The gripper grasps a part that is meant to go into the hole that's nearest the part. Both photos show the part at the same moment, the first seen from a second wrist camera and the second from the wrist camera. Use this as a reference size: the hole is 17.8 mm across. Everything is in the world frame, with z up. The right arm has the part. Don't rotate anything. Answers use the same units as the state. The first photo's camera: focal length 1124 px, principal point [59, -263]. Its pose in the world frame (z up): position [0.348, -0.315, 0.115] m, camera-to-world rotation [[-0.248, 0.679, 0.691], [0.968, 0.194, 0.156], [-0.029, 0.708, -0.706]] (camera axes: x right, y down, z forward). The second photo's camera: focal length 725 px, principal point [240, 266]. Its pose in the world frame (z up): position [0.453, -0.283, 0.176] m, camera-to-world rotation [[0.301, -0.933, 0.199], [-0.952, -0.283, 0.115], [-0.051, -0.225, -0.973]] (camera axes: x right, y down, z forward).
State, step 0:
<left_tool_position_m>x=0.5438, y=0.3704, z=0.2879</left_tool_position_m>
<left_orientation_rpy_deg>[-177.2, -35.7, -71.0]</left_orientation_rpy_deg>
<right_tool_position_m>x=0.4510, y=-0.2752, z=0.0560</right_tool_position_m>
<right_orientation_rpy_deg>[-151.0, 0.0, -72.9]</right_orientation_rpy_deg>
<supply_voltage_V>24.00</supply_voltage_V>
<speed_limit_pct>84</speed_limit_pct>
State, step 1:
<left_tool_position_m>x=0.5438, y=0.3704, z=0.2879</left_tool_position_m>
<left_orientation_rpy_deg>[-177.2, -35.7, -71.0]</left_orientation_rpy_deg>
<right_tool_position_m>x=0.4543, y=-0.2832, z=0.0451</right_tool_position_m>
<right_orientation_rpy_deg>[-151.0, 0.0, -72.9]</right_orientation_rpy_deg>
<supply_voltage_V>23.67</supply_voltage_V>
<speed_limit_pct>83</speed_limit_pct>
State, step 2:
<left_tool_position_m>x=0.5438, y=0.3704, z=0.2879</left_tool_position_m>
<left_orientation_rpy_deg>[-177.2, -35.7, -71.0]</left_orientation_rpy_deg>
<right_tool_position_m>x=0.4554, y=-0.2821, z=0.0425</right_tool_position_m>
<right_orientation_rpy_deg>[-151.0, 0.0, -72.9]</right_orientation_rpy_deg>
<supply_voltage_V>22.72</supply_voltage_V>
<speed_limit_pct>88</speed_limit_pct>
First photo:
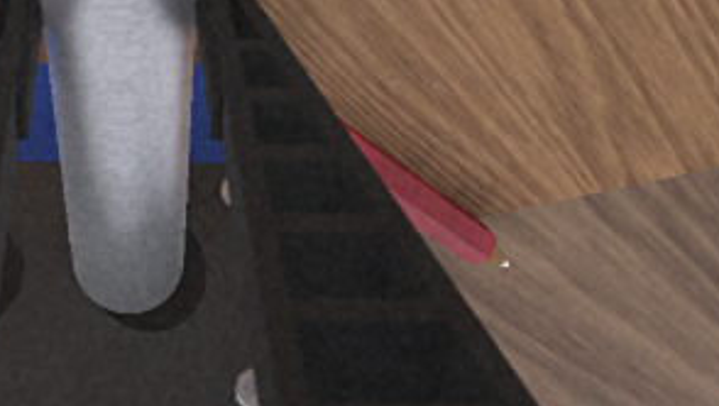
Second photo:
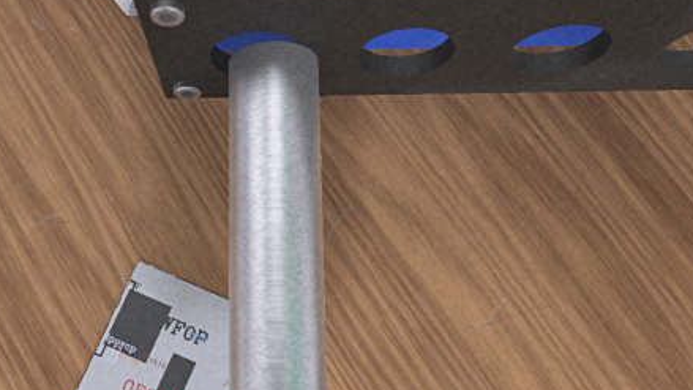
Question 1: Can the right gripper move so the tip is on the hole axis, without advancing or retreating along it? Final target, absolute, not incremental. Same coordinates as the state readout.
x=0.4545, y=-0.2791, z=0.0446
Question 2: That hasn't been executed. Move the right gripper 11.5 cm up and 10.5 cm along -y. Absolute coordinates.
x=0.4554, y=-0.3871, z=0.1575
